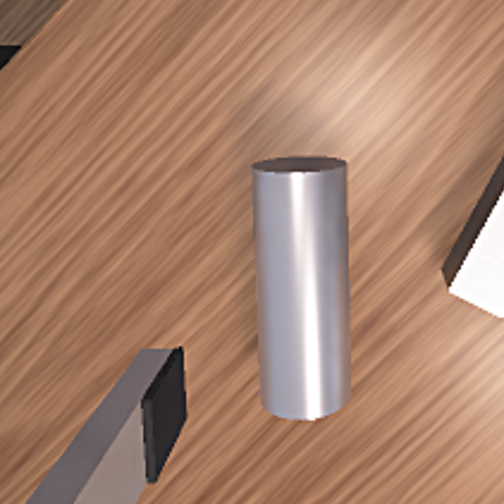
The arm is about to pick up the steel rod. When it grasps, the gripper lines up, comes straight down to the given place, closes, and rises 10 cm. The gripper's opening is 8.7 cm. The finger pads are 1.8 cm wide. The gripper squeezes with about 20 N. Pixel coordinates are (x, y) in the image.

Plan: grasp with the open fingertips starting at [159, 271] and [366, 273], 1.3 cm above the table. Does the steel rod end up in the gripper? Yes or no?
Yes
